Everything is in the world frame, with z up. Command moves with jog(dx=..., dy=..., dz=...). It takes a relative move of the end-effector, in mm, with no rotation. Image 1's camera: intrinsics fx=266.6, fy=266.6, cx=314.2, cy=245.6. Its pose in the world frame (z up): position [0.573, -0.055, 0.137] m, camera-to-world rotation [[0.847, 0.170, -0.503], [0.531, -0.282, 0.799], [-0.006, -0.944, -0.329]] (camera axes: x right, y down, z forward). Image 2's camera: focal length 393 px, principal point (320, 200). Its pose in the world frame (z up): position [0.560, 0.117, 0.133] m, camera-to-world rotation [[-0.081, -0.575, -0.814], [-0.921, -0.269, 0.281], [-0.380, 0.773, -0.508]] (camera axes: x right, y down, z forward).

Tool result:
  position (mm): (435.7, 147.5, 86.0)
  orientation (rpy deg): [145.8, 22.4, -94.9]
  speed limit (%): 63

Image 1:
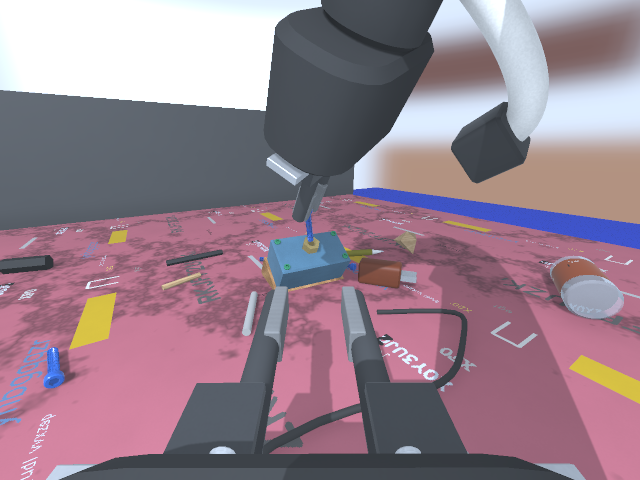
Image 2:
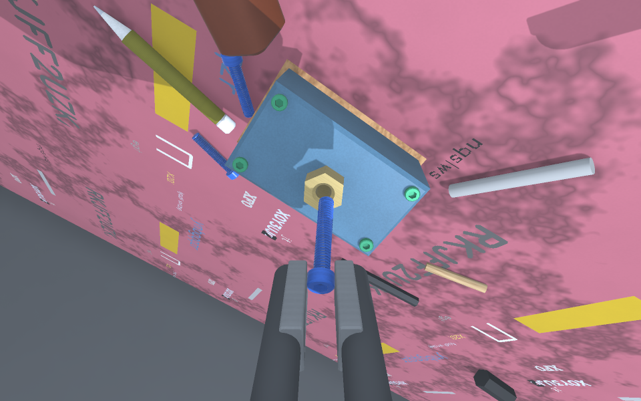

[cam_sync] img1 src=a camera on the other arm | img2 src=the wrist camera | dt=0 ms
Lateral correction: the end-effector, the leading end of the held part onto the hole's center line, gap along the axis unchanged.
jog(dx=1.3, dy=1.6, dz=-0.2)

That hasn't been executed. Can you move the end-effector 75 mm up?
jog(dx=0.0, dy=0.0, dz=75.0)
